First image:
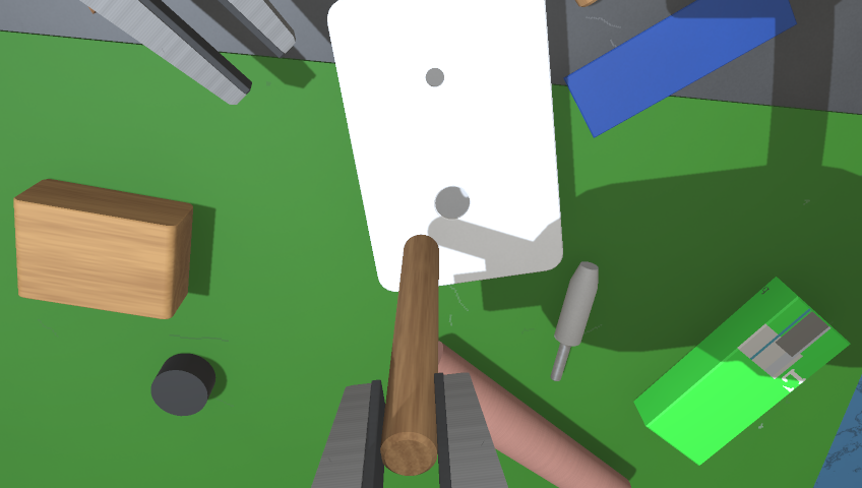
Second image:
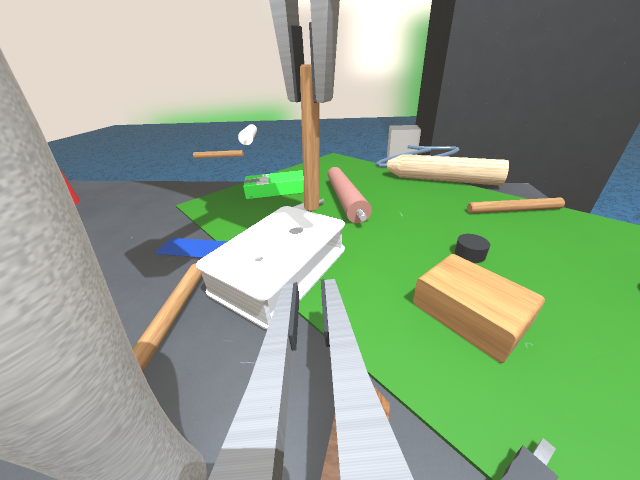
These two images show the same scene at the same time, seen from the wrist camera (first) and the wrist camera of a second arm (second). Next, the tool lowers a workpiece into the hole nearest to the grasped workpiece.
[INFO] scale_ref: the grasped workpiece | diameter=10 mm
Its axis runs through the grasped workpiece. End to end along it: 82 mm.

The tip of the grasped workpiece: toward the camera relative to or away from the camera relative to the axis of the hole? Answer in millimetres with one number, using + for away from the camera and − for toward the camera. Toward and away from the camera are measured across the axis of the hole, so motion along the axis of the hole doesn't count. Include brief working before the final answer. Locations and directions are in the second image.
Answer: The second image: tip at [311, 208], hole at [296, 229]
The first image: tip at [421, 249], hole at [452, 203]
Let g be the gap along the axis, d the offset away from the second image's camera, and s the offset to the right in the second image
s ≈ 12.0 mm
In the second image it looks 13.1 mm out along the axis: 0.85 g + 0.52 d - 0.02 s = 13.1
In the first image it looks -10.7 mm across the axis (right is positive): 0.6 d - 0.8 s = -10.7
Solving: g = 16.8 mm, d = -1.8 mm
Answer: -1.8

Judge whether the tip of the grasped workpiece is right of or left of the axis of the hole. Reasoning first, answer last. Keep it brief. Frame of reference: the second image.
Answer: Tip at [311, 208], hole at [296, 229]
Gap along the axis ≈ 16.8 mm
Pushed straight in, it lands at [313, 229]
Its miss has a component of 17.1 px right
Scale that way ≈ 1.43 px/mm
Offset = 17.1 / 1.43 = 12.0 mm
Answer: Right

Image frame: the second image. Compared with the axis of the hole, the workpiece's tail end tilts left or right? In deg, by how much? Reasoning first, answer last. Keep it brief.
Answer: Tip at [311, 208]
50 mm back along its center line: [310, 129]
If it were straight, that would be at [306, 129]
The difference has a component of 4.5 px right
At about 1.76 px/mm, that's 4.5 / 1.76 = 2.6 mm
Its tail end leans asin(2.6 / 50) = 3° that way, so its tip points left
Answer: Right, 3°

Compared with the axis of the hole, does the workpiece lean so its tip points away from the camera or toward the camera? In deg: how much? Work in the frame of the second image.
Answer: 0°
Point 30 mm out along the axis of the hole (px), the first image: [459, 243]
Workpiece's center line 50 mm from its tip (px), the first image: [414, 351]
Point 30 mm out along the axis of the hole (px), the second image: [291, 190]
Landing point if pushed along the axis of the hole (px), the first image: [420, 226]
